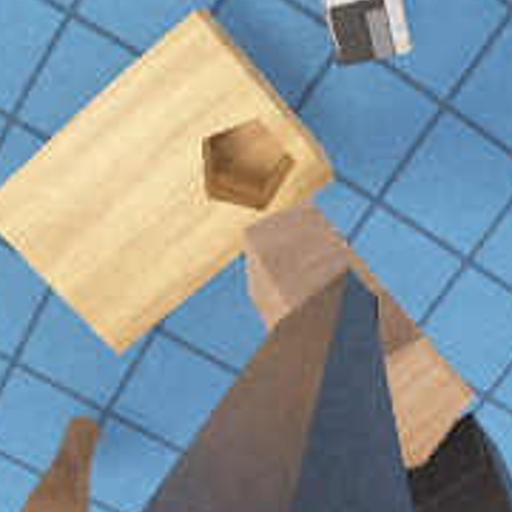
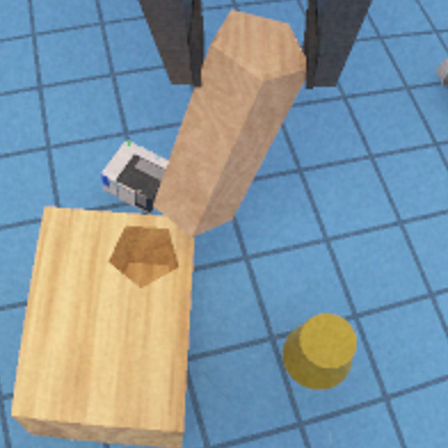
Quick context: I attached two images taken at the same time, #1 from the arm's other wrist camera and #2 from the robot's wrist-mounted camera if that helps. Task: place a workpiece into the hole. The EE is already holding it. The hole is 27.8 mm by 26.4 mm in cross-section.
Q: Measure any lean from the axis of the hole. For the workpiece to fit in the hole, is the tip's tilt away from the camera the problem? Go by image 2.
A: No
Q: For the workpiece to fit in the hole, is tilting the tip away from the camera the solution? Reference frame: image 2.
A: Yes
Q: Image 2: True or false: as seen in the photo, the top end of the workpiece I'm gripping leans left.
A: False
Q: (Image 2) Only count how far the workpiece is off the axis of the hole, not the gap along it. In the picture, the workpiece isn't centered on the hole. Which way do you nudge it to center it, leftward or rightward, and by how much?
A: Leftward, 17.1 mm
